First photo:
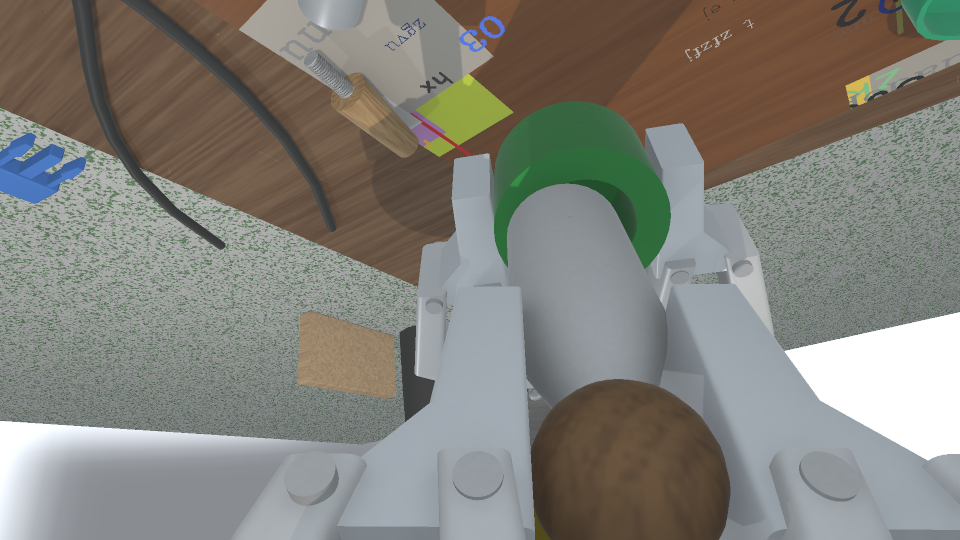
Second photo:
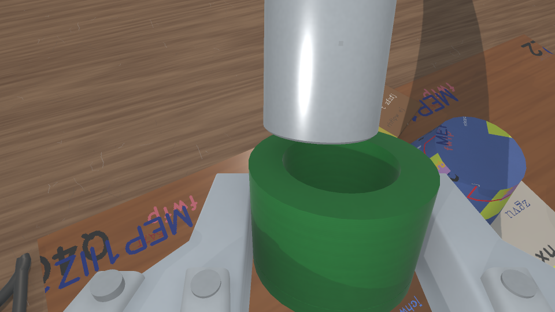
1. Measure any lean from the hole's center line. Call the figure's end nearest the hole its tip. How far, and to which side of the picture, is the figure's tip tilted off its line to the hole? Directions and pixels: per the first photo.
2.1° to the left
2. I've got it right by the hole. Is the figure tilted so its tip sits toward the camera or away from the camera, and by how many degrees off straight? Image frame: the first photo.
Tip away from the camera, 7.8°
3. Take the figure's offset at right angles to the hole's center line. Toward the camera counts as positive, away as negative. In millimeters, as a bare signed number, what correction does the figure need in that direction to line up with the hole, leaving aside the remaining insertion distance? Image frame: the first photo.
-3.2
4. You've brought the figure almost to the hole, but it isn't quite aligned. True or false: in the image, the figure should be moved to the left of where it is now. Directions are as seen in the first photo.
False
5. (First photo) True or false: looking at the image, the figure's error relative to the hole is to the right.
False
